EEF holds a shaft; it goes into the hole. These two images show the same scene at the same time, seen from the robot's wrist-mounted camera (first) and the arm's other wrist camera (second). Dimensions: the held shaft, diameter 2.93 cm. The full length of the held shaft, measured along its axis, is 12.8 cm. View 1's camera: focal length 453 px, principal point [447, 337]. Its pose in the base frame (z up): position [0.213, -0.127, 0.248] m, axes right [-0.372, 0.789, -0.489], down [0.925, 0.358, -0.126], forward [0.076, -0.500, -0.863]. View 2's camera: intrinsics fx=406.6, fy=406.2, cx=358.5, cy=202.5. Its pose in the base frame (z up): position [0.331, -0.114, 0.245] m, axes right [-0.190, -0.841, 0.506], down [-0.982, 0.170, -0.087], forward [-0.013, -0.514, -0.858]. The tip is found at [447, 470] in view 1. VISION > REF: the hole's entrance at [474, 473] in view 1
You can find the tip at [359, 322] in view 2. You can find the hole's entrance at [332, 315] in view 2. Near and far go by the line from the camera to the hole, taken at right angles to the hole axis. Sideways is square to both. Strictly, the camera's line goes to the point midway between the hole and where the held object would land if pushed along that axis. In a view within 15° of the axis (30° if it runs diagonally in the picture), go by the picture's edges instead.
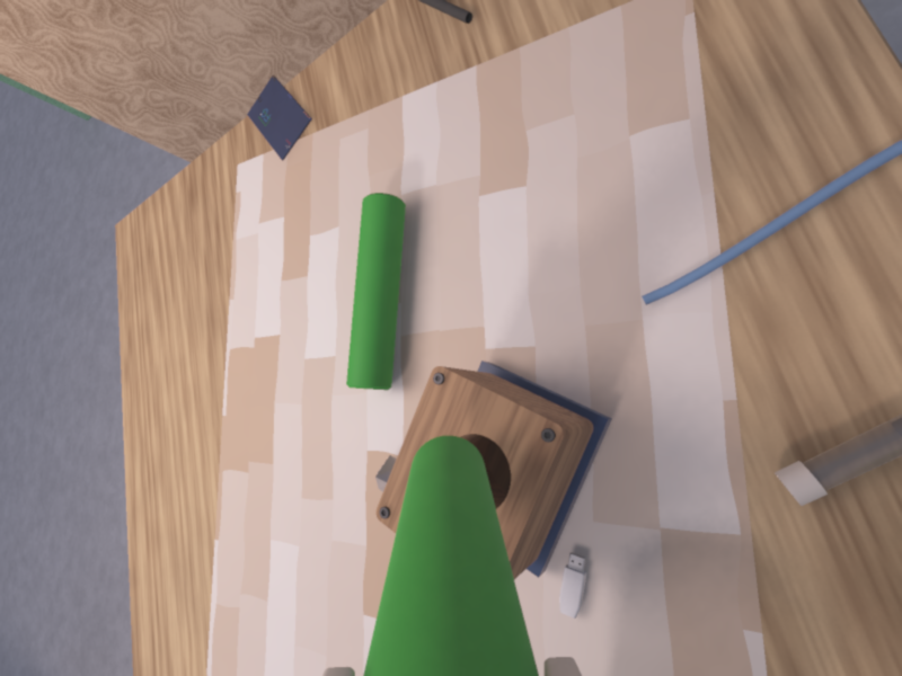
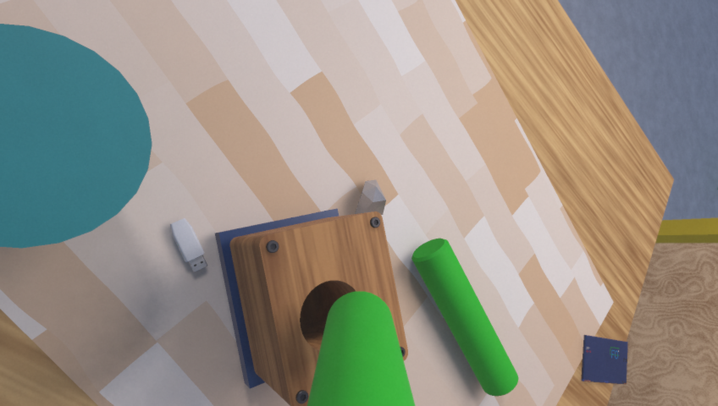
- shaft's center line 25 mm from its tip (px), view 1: [448, 494]
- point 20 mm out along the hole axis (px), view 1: [452, 480]
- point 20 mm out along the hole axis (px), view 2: [353, 322]
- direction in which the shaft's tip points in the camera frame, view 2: [0.00, -0.05, 1.00]
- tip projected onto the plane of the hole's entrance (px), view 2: [341, 316]
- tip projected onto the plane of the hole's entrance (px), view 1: [467, 464]
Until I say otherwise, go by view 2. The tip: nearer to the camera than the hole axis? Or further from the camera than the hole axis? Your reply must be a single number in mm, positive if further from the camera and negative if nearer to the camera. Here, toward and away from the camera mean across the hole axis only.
5
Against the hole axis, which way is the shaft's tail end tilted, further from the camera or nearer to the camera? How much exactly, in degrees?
nearer, 26°
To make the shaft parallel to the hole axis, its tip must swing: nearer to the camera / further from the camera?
nearer
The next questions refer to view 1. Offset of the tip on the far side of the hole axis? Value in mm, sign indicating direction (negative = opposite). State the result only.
2
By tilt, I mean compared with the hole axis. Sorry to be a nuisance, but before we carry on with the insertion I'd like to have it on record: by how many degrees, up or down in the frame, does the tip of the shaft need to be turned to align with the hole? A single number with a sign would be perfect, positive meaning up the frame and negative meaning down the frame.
-19°
